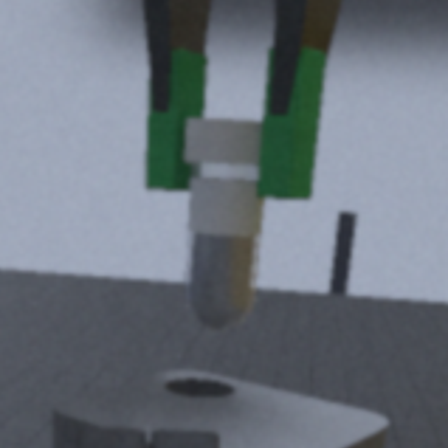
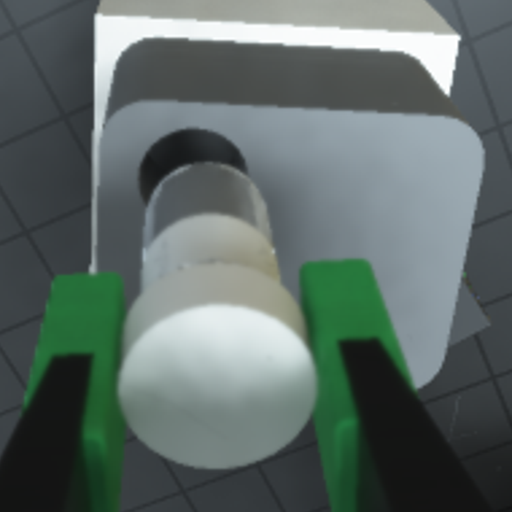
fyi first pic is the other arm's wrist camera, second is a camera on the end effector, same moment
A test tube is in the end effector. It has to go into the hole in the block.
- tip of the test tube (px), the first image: (216,329)
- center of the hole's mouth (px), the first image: (199,387)
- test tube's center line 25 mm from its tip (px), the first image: (223,245)
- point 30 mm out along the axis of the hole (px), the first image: (206,289)
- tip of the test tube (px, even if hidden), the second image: (204,197)
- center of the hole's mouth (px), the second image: (193,179)
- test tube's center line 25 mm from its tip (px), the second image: (209,263)
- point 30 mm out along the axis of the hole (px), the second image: (195,250)
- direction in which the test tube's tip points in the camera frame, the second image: [-0.01, -0.42, 0.91]
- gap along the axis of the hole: 18 mm
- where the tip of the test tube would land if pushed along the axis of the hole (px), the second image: (202,159)
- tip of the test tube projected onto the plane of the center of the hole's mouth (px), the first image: (212,385)

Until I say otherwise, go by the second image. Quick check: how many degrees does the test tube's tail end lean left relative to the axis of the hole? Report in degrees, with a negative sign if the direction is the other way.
0

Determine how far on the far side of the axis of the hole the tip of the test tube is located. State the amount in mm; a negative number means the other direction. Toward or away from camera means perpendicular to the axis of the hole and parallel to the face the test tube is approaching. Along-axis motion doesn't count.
-4

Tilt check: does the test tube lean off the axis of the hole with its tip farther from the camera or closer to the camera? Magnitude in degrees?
0°

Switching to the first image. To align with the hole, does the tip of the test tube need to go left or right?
left

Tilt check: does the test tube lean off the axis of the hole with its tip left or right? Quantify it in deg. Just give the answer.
0°
